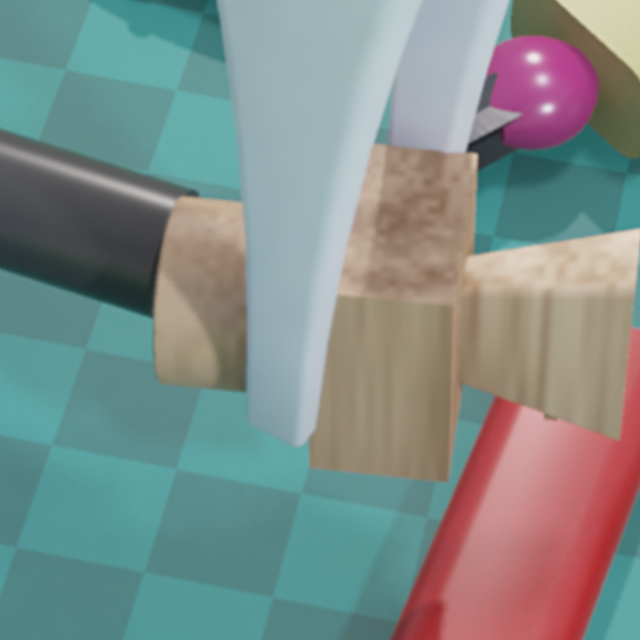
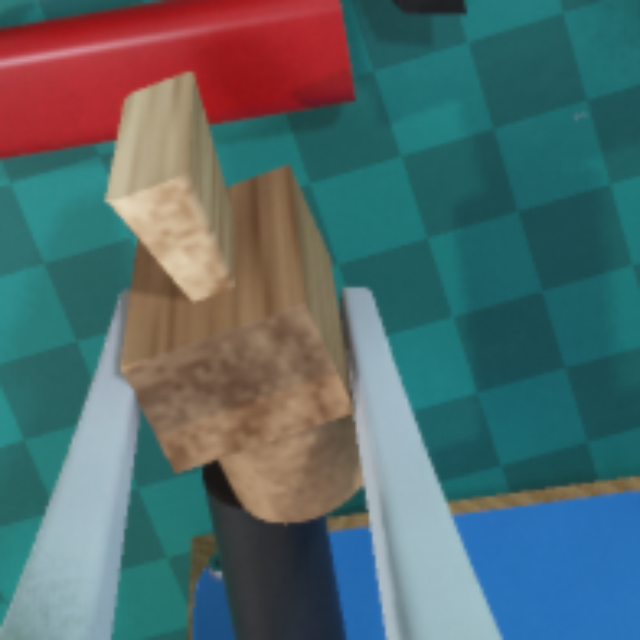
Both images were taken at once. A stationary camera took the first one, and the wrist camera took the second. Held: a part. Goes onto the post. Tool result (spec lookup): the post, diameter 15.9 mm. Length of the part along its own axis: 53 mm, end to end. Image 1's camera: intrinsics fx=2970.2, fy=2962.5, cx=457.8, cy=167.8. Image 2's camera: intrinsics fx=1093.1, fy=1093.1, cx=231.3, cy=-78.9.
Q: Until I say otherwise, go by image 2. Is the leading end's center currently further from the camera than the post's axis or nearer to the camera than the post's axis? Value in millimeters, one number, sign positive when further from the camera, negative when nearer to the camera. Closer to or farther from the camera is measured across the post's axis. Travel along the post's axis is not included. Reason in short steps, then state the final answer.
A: Image 2: leading end at (308, 455), post at (258, 465)
Image 1: leading end at (170, 290), post at (174, 254)
Let g be the gap along the axis, d the offset away from image 2's camera, and s the offset to the right in image 2
s ≈ 6.9 mm
In image 2 it looks -0.2 mm out along the axis: 0.77 g + 0.64 d - 0.02 s = -0.2
In image 1 it looks 0.8 mm out along the axis: 0.97 g + 0.21 d - 0.14 s = 0.8
Solving: g = 2.5 mm, d = -3.1 mm
Answer: -3.1
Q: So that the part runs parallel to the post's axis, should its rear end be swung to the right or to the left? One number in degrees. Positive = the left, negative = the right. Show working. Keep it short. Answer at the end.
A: Leading end at (308, 455)
50 mm back along its center line: (162, 148)
If it were straight, that would be at (249, 116)
The difference has a component of 91.1 px to the left
At about 8.1 px/mm, that's 91.1 / 8.1 = 11.2 mm
Its rear end leans asin(11.2 / 50) = 13° that way, so its leading end points to the right
Answer: -13
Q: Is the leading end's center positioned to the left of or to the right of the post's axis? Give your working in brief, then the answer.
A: Leading end at (308, 455), post at (258, 465)
Gap along the axis ≈ 2.5 mm
Pushed straight on, it lands at (310, 471)
Its miss has a component of 50.1 px to the right
Scale that way ≈ 7.31 px/mm
Offset = 50.1 / 7.31 = 6.9 mm
Answer: Right
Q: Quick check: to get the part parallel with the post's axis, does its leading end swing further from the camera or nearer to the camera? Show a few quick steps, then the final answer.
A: If it were straight, the part would be seen about 50° from end-on
It's seen about 49° from end-on
Its rear end leans 50 - 49 = 1° nearer to the camera, so its leading end points further from the camera
Answer: Nearer
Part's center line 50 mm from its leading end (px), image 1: (606, 335)
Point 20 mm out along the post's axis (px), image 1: (334, 306)
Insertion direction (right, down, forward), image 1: [-0.94, -0.29, 0.17]
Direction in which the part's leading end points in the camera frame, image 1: [-0.99, -0.10, 0.06]
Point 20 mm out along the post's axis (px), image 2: (235, 339)
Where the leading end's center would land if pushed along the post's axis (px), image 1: (150, 283)
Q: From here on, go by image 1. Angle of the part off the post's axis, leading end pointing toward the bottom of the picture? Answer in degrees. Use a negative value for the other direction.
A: 12
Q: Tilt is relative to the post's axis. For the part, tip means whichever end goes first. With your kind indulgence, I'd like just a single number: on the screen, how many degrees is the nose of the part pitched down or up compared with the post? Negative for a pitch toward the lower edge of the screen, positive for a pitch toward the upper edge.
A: -12°
